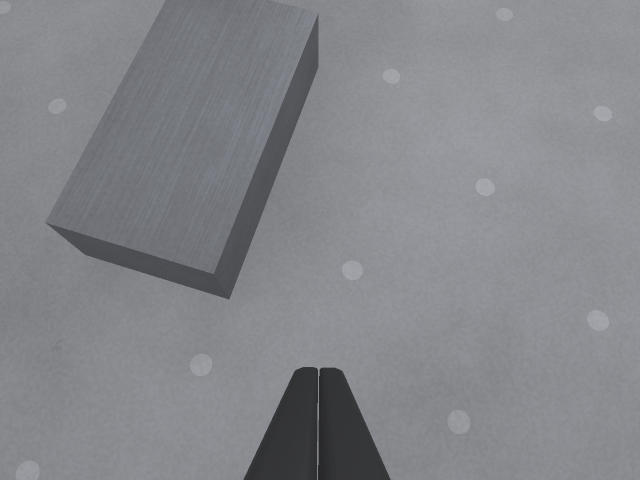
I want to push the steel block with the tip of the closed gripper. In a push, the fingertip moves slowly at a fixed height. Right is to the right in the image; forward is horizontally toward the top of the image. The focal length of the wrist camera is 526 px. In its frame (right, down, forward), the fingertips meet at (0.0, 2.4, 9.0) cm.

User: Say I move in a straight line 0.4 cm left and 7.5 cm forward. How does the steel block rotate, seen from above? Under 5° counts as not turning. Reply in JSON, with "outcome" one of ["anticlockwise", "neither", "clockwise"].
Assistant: {"outcome": "anticlockwise"}

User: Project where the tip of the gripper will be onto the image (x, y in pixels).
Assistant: (299, 30)

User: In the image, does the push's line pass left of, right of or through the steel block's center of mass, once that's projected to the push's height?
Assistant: Right of it
